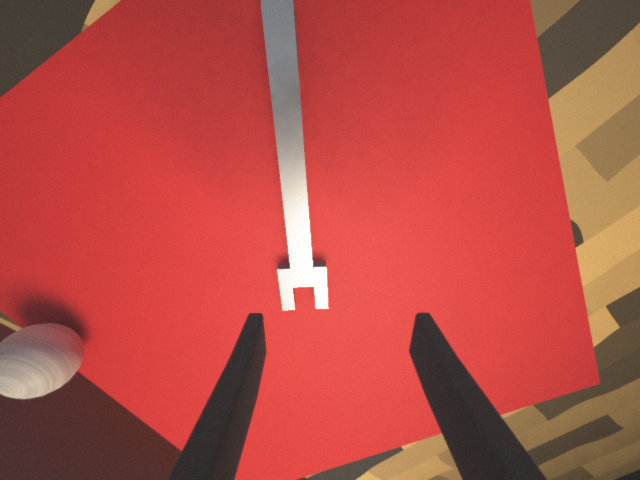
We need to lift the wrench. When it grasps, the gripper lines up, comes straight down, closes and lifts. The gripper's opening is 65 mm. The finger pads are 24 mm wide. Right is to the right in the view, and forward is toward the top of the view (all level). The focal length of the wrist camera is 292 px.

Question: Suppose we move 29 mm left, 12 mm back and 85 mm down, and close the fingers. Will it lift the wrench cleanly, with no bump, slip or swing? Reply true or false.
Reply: true
